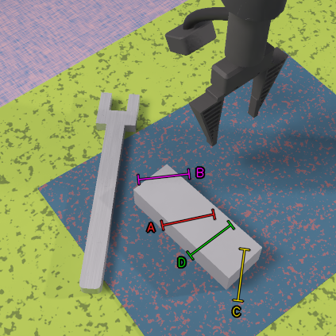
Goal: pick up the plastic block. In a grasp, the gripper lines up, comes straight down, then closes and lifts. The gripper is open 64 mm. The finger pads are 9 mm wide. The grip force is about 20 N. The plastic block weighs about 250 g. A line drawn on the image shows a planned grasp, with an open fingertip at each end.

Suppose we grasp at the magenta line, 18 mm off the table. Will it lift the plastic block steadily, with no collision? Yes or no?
No
